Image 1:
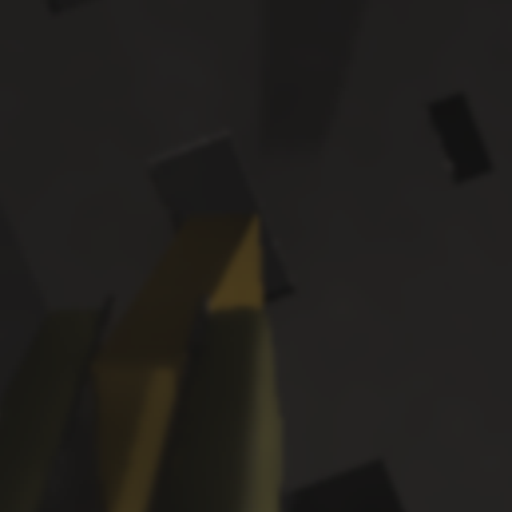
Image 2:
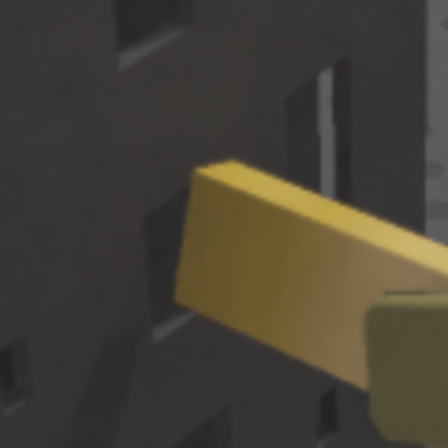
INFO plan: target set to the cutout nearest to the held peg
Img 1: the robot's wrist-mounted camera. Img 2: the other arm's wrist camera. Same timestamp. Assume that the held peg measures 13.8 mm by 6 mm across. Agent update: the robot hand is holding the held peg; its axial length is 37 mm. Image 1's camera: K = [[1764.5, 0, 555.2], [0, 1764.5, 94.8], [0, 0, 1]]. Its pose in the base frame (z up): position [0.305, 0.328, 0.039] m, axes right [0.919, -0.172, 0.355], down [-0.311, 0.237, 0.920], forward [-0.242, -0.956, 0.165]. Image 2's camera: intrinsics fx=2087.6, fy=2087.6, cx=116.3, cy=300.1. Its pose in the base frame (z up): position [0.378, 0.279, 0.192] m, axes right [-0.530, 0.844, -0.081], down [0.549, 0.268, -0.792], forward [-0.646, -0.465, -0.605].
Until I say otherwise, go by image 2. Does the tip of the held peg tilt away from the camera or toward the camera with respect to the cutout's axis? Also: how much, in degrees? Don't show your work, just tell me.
away, 1.2 degrees
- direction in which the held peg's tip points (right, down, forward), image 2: [-0.72, -0.34, 0.60]
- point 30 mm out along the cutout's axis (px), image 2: [412, 379]
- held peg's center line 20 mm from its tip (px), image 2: [359, 298]
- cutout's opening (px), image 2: [176, 262]
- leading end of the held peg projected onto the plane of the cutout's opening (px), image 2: [179, 219]
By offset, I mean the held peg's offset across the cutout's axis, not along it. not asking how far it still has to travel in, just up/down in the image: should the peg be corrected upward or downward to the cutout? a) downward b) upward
a
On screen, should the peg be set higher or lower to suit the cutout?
lower
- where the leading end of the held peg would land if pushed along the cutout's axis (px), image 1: [233, 280]
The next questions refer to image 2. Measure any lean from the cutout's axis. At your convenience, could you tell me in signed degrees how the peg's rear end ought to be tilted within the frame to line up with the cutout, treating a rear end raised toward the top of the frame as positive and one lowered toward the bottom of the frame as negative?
-1.7°
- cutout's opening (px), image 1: [221, 227]
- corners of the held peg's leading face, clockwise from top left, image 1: [194, 219], [253, 217], [260, 357], [203, 359]
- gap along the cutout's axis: 2.9 mm
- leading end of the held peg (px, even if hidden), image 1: [228, 288]
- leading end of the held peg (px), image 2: [200, 230]
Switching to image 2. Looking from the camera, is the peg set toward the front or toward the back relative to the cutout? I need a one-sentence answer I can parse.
It is set toward the front.
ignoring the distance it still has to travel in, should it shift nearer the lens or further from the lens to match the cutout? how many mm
further from the lens, 2.8 mm
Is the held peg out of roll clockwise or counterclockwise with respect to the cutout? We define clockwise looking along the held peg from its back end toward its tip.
clockwise
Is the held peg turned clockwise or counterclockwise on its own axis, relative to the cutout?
clockwise
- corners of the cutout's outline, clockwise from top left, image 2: [145, 218], [196, 182], [205, 304], [156, 340]
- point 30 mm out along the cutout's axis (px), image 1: [152, 327]
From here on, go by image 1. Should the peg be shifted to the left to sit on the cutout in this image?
Yes
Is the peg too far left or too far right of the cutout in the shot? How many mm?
Right, 0.9 mm
